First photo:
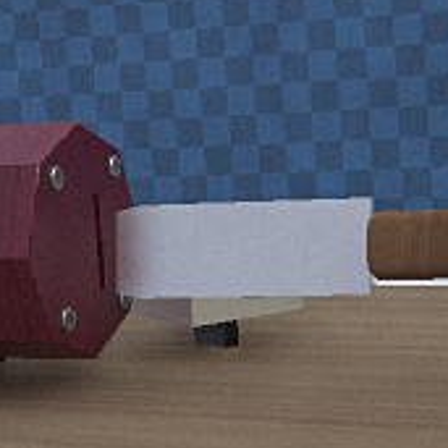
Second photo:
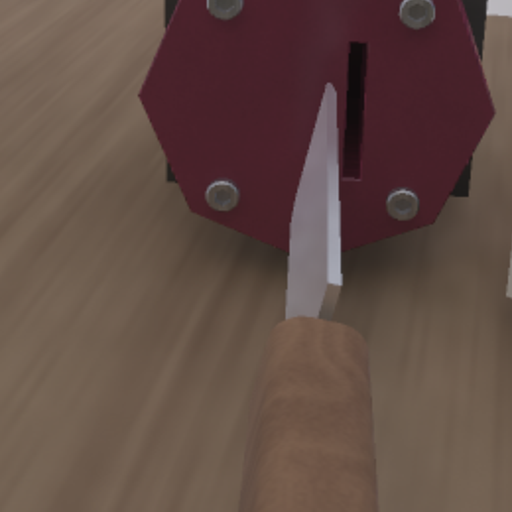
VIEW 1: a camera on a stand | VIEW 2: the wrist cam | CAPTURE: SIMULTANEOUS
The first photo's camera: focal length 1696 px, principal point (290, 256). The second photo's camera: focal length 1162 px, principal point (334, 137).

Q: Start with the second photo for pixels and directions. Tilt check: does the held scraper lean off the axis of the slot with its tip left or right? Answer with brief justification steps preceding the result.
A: Tip at (313, 140)
50 mm back along its center line: (310, 275)
If it were straight, that would be at (300, 275)
The difference has a component of 10.0 px right
At about 7.0 px/mm, that's 10.0 / 7.0 = 1.4 mm
Its tail end leans asin(1.4 / 50) = 2° that way, so its tip points left
=> left
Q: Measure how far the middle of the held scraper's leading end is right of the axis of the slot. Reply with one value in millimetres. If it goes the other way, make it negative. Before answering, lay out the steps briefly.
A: Tip at (313, 140), slot at (354, 112)
Gap along the axis ≈ 9.2 mm
Pushed straight in, it lands at (315, 121)
Its miss has a component of 38.9 px left
Scale that way ≈ 5.27 px/mm
Offset = 38.9 / 5.27 = 7.4 mm
=> -7.4
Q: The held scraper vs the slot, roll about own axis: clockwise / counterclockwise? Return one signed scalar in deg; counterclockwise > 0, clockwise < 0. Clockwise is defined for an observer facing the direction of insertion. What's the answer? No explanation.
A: -12
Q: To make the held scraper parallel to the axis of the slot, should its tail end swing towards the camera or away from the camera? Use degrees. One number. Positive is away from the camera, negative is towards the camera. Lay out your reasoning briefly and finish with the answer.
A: Tip at (313, 140)
50 mm back along its center line: (310, 275)
If it were straight, that would be at (300, 275)
The difference has a component of 0.5 px towards the camera
At about 6.14 px/mm, that's 0.5 / 6.14 = 0.1 mm
Its tail end leans asin(0.1 / 50) = 0° that way
=> 0
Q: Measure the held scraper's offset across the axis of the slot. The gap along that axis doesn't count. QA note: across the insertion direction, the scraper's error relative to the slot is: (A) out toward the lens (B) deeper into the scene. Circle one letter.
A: B
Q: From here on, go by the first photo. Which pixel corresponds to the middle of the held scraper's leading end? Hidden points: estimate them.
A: (117, 252)
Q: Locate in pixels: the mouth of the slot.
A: (99, 241)
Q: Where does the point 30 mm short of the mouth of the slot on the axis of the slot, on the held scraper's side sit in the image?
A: (195, 239)
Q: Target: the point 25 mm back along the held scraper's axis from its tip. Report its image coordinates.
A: (199, 250)
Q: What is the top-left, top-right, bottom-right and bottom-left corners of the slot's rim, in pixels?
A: (93, 194), (98, 193), (106, 288), (100, 290)
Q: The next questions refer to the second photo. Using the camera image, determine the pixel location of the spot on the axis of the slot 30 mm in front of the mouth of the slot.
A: (353, 178)
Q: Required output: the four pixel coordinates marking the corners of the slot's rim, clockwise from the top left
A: (349, 42), (367, 43), (359, 179), (342, 178)
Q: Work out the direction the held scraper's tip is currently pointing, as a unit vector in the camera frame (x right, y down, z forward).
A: [-0.01, -0.38, 0.92]
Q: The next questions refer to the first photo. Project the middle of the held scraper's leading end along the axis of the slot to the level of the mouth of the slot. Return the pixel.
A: (88, 253)
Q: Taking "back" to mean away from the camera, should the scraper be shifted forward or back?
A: back
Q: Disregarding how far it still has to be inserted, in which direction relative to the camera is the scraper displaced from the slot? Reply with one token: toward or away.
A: toward
